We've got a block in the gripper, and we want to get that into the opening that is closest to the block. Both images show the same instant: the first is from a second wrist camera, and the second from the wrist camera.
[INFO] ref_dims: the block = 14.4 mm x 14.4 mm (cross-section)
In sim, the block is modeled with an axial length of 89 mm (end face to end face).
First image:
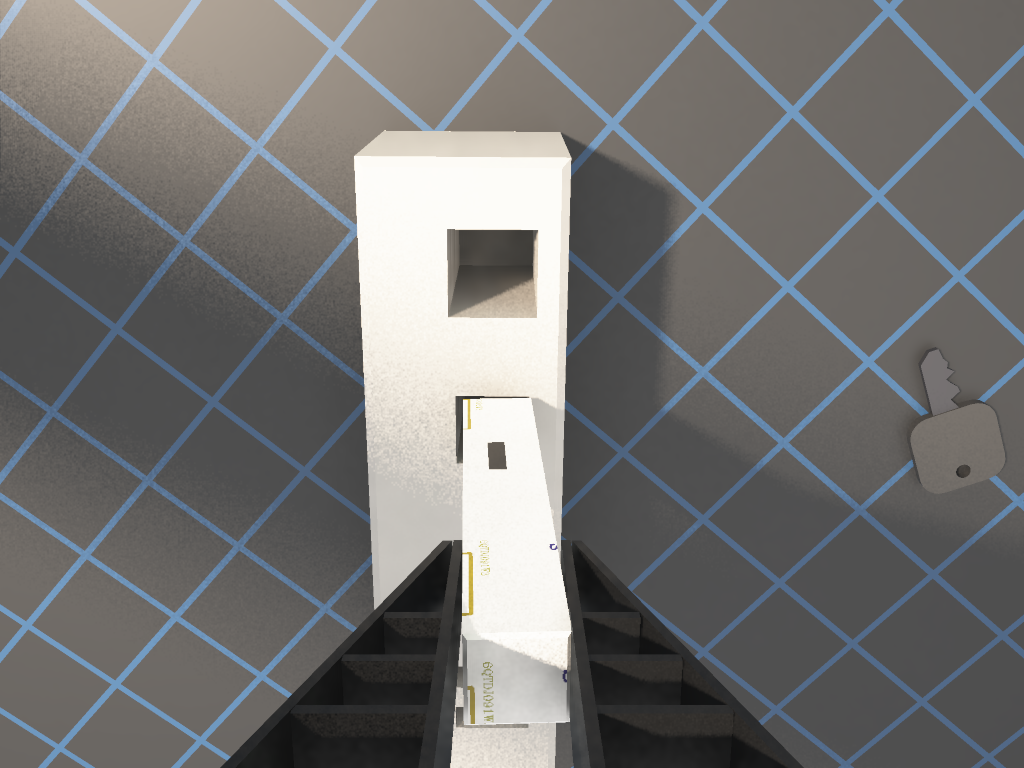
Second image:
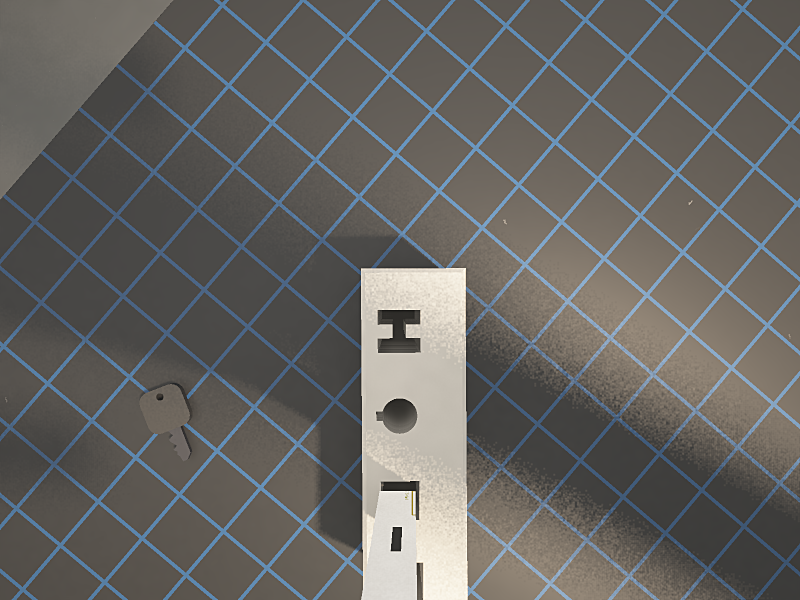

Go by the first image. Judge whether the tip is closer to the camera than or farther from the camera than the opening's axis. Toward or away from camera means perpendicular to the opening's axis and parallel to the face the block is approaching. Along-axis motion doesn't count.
closer
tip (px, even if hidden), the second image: (397, 507)
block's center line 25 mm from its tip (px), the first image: (501, 477)
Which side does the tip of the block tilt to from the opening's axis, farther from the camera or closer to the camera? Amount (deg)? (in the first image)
0 degrees
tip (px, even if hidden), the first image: (497, 428)
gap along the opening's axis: 2.7 mm
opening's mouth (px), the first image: (492, 430)
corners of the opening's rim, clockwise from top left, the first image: (455, 396), (529, 396), (528, 464), (456, 463)
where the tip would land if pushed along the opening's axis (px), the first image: (497, 424)
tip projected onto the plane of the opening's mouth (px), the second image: (397, 504)
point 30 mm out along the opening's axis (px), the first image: (489, 490)
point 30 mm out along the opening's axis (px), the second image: (401, 548)
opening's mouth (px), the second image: (400, 500)
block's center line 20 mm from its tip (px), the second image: (395, 539)
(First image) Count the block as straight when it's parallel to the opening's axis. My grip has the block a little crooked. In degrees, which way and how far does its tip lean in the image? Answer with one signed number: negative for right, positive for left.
3°
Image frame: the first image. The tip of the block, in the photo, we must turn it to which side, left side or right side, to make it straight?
right
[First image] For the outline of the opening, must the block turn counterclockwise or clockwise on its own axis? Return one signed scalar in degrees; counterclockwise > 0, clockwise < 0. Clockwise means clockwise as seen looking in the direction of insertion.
0
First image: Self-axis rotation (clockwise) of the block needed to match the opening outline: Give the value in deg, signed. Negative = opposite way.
0
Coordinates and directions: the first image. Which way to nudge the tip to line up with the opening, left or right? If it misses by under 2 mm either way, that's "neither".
neither
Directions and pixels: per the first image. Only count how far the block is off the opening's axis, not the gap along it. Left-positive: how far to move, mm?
1.0 mm
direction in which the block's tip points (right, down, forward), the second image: [0.03, 0.00, 1.00]
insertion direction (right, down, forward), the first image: [0.00, -0.34, 0.94]
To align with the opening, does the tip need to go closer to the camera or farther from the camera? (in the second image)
closer
